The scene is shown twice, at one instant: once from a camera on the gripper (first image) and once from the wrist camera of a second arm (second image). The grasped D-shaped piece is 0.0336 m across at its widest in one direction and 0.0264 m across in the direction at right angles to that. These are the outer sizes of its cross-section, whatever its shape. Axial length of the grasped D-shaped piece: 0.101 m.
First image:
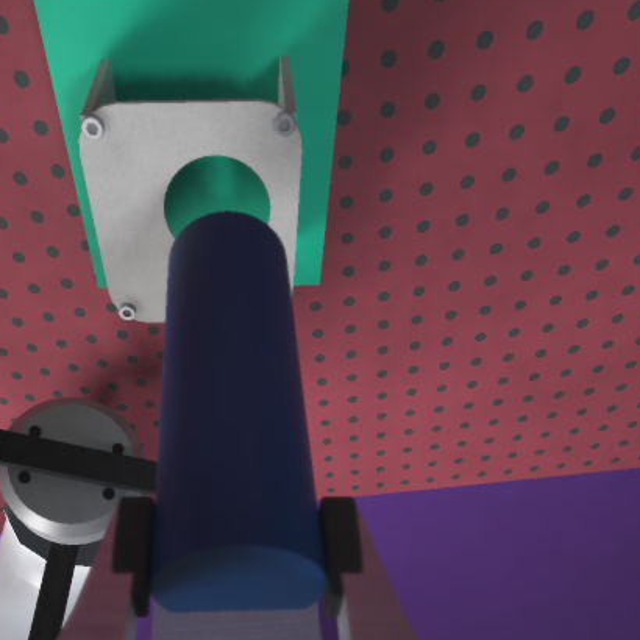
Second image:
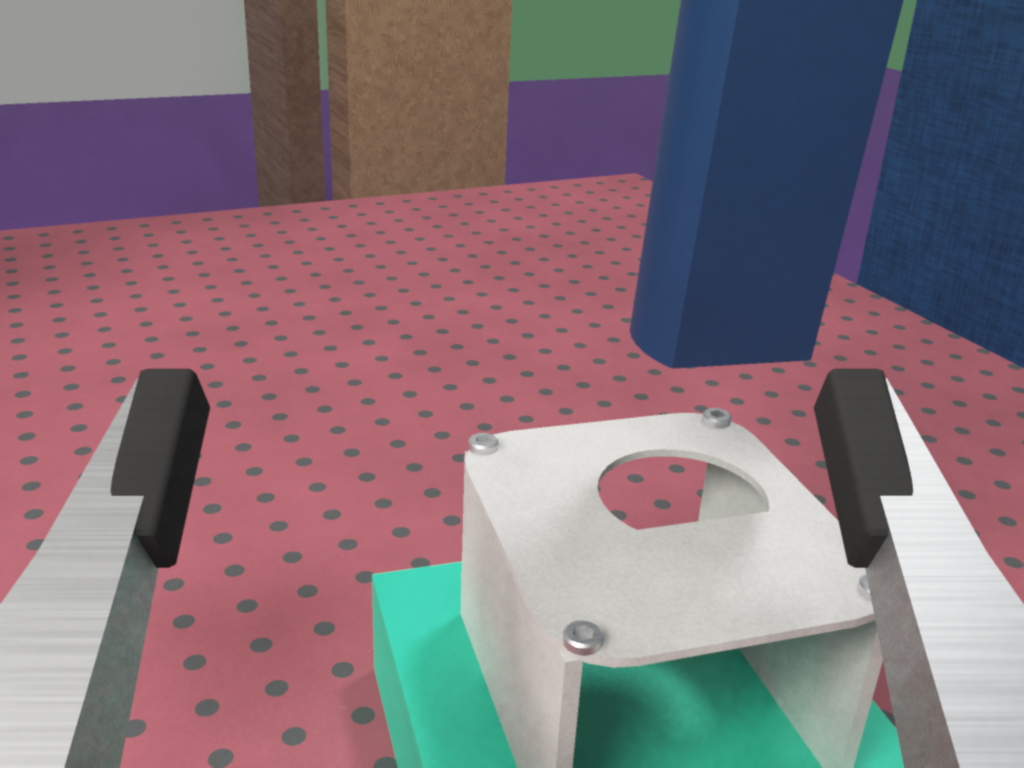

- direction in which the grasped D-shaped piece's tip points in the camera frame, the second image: [-0.08, 0.87, 0.49]
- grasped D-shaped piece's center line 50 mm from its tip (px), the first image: [232, 395]

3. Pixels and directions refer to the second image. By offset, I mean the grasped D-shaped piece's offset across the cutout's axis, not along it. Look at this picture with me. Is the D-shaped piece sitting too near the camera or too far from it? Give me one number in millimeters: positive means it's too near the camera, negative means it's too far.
-2.6 mm

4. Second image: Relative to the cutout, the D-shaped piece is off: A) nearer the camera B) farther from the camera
B

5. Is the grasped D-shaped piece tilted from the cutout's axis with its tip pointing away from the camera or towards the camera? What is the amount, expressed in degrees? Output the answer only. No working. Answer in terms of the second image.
away, 1 degree

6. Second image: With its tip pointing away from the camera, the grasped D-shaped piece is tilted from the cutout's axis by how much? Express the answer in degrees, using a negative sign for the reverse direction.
1

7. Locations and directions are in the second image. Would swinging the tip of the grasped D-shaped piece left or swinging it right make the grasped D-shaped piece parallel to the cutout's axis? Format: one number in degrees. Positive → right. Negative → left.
3
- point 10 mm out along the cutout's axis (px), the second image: [688, 449]
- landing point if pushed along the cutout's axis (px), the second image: [697, 488]
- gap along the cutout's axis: 32.7 mm

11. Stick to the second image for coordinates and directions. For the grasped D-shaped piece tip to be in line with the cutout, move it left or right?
left

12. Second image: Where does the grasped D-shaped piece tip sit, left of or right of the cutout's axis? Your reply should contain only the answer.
right
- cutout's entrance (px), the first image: [217, 211]
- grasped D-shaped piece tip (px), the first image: [227, 267]
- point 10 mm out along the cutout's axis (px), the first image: [216, 228]
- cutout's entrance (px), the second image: [682, 493]
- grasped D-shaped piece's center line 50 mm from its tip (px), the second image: [776, 64]
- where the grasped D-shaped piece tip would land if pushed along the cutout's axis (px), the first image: [228, 208]
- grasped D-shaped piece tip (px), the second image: [719, 340]

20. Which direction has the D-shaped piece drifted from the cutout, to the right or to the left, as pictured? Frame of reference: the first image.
It has drifted to the right.
